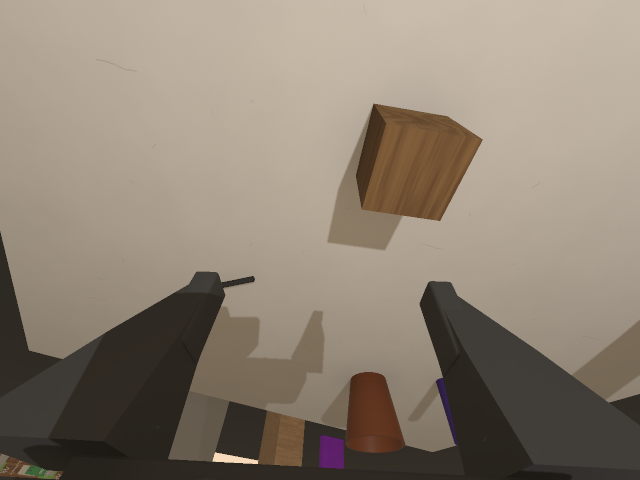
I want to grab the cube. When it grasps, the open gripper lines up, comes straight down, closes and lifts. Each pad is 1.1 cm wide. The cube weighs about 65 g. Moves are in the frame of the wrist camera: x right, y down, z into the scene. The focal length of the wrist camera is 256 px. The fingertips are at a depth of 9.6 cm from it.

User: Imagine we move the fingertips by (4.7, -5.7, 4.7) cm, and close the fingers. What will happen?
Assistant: It's held firmly, and lifts cleanly.

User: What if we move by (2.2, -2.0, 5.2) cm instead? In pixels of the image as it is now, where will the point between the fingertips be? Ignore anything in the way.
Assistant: (358, 236)

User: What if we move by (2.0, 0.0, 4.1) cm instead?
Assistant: (358, 274)

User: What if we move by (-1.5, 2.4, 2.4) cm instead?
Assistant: (290, 329)

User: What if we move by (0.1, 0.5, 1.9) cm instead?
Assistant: (323, 292)

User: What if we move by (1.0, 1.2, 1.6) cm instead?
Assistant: (343, 308)

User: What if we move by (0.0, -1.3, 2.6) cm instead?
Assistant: (321, 249)

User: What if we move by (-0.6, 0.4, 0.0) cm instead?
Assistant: (306, 299)

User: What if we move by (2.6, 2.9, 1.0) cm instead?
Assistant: (384, 354)
